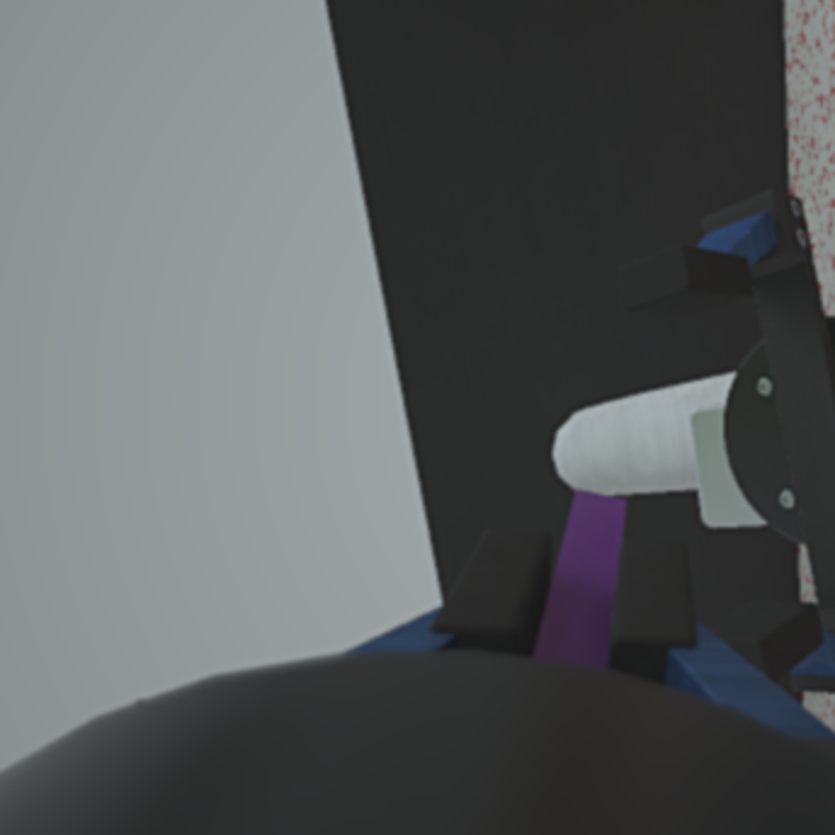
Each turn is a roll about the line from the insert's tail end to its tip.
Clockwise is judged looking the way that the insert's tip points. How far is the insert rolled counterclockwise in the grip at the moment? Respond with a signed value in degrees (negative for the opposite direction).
-10
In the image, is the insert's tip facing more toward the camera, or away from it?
away
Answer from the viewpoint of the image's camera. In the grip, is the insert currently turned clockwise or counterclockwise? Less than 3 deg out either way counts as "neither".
clockwise
